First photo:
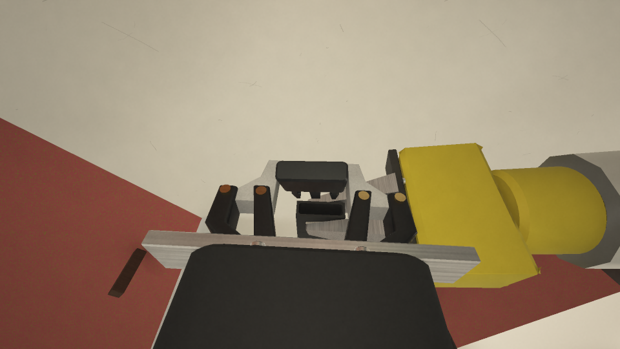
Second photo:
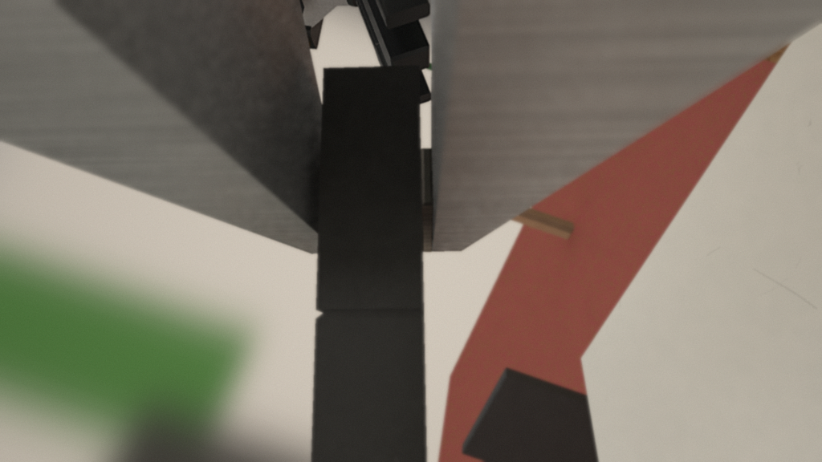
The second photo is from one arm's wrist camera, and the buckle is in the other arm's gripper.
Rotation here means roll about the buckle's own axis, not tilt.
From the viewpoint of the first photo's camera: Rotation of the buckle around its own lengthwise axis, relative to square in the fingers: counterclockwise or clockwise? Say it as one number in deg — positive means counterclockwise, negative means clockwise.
+1
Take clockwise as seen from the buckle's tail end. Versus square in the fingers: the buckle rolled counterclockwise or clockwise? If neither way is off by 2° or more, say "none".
none
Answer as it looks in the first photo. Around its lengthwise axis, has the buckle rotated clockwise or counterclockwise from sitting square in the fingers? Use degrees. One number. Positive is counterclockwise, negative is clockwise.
+1
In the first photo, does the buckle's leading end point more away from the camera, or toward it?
away
